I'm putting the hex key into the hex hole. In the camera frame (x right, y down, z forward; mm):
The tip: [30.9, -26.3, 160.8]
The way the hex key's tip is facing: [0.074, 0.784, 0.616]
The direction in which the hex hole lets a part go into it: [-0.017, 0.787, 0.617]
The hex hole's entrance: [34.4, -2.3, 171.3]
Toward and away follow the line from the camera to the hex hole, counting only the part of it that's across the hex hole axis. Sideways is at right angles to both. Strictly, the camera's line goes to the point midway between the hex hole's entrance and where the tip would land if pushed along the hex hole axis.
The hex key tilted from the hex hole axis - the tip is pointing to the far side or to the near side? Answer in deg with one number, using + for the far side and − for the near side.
1
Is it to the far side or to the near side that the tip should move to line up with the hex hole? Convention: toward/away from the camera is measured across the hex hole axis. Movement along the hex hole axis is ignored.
near side
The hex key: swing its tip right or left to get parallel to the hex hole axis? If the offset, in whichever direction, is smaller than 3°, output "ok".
left
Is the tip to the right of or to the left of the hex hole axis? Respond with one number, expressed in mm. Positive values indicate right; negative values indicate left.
-5.4
